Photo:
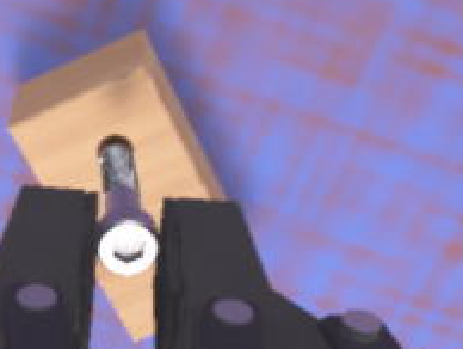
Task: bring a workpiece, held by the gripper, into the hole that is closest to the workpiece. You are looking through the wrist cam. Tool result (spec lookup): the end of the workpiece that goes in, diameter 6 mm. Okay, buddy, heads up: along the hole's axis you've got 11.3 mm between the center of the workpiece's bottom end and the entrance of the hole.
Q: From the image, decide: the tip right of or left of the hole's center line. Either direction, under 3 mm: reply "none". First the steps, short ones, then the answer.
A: Tip at [117, 159], hole at [115, 151]
Gap along the axis ≈ 11.3 mm
Pushed straight in, it lands at [117, 131]
Its miss has a component of 1.9 px right
Scale that way ≈ 5.59 px/mm
Offset = 1.9 / 5.59 = 0.3 mm
So: none
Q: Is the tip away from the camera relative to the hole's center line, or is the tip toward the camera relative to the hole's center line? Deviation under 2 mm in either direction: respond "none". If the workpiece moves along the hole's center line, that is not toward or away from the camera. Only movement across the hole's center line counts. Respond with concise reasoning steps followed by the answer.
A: Tip at [117, 159], hole at [115, 151]
Gap along the axis ≈ 11.3 mm
Pushed straight in, it lands at [117, 131]
Its miss has a component of 20.4 px toward the camera
Scale that way ≈ 5.06 px/mm
Offset = 20.4 / 5.06 = 4.0 mm
So: Toward
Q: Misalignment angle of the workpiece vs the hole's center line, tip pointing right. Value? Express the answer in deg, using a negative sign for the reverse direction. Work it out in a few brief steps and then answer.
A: Tip at [117, 159]
20 mm back along its center line: [124, 221]
If it were straight, that would be at [116, 219]
The difference has a component of 8.7 px right
At about 6.62 px/mm, that's 8.7 / 6.62 = 1.3 mm
Its tail end leans asin(1.3 / 20) = 4° that way, so its tip points left
So: -4
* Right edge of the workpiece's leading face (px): [134, 159]
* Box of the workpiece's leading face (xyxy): [100, 144, 134, 175]
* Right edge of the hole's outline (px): [134, 151]
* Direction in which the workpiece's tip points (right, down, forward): [-0.07, -0.52, 0.85]
